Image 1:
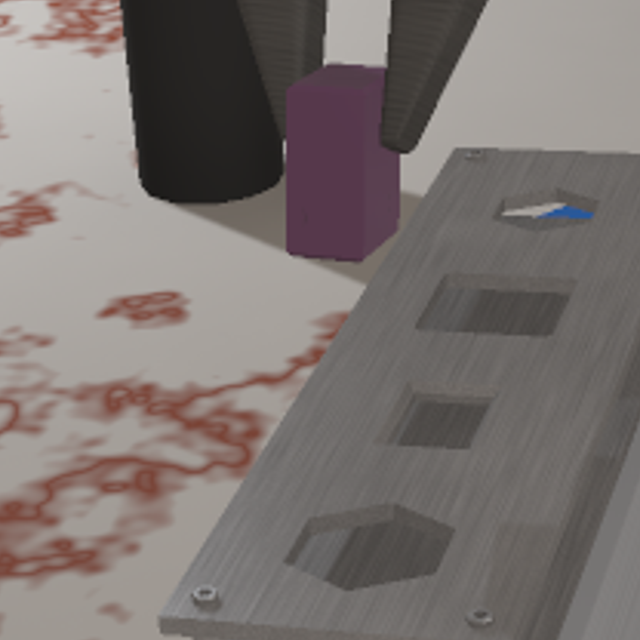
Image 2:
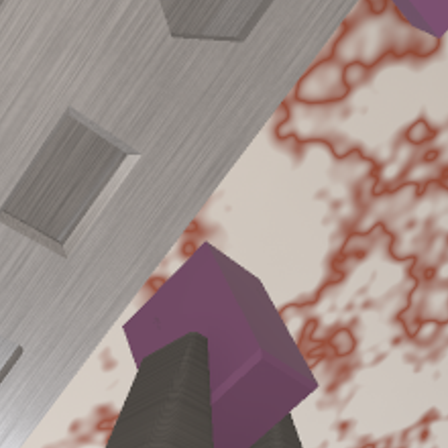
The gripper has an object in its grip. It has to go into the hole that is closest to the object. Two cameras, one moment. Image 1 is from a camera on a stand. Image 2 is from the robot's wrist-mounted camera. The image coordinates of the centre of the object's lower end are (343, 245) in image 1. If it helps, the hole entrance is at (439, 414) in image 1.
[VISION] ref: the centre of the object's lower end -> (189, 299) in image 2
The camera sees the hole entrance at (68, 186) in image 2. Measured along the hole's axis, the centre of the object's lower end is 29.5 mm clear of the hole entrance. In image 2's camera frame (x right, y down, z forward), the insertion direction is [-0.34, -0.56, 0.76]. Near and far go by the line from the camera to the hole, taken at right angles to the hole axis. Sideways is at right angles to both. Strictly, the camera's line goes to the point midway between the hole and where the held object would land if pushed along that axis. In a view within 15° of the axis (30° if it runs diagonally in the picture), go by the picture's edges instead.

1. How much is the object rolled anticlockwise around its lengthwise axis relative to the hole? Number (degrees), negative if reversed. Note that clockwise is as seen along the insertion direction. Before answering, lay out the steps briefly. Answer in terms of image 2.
Across its leading end, its midline runs from (152, 336) to (228, 261)
Matched to the hole, that would run from (154, 337) to (227, 260)
So it's rolled about 2° clockwise
So: -2
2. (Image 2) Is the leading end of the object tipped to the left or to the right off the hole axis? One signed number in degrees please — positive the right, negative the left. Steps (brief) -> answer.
Leading end at (189, 299)
20 mm back along its center line: (225, 380)
If it were straight, that would be at (243, 367)
The difference has a component of 22.0 px to the left
At about 6.93 px/mm, that's 22.0 / 6.93 = 3.2 mm
Its tail end leans asin(3.2 / 20) = 9° that way, so its leading end points to the right
So: 9
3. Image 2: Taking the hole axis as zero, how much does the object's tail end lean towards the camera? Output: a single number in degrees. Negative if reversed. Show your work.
If it were straight, the object would be seen about 39° from end-on
It's seen about 40° from end-on
Its tail end leans 40 - 39 = 1° further from the camera, so its leading end points nearer to the camera
So: -1
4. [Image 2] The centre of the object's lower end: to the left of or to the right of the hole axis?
Right
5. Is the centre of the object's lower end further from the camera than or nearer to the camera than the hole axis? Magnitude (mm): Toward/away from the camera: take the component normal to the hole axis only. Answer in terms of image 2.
13.5 mm further
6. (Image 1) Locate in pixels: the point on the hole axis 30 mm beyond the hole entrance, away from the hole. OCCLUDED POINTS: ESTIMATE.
(428, 247)
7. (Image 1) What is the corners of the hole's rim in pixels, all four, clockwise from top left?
(414, 384), (493, 389), (465, 445), (383, 439)
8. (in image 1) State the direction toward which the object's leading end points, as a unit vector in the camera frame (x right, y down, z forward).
[-0.02, 0.95, 0.33]
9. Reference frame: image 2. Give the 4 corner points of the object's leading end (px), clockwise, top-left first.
(204, 244), (251, 277), (176, 350), (128, 322)
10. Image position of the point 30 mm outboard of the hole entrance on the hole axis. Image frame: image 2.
(125, 264)
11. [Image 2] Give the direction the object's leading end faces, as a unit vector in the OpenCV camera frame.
[-0.22, -0.66, 0.72]
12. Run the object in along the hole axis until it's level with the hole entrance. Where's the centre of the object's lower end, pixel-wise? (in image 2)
(127, 222)
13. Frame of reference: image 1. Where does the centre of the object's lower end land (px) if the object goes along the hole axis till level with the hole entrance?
(356, 409)
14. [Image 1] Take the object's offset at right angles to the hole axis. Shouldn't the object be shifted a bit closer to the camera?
Yes
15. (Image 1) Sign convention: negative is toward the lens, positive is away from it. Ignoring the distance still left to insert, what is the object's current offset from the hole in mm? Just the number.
3.9
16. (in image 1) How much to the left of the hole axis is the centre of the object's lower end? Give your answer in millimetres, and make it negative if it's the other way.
13.6
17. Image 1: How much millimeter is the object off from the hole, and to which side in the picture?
13.6 mm to the left
